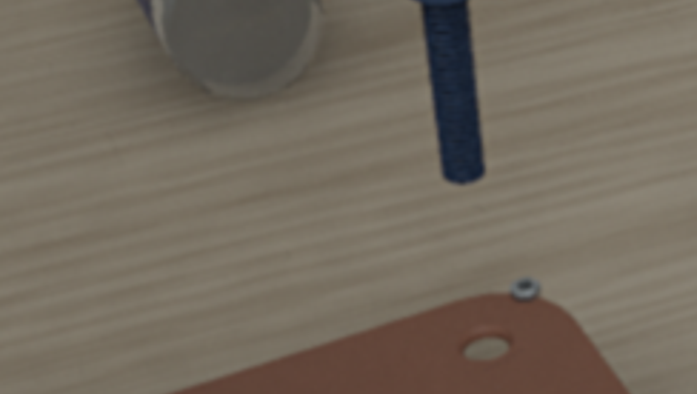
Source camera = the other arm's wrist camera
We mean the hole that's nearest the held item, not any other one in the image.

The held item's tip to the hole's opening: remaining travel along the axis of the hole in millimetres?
36.0 mm

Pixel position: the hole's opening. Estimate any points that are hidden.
(485, 342)

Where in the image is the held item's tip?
(463, 173)

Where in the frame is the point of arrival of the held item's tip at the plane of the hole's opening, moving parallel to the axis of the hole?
(495, 339)

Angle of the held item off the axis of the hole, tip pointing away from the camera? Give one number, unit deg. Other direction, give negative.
2

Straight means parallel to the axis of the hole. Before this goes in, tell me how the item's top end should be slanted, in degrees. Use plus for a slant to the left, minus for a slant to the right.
+4°

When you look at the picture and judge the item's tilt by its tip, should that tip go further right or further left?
The tip should go further right.

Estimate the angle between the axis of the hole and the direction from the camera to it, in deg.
54
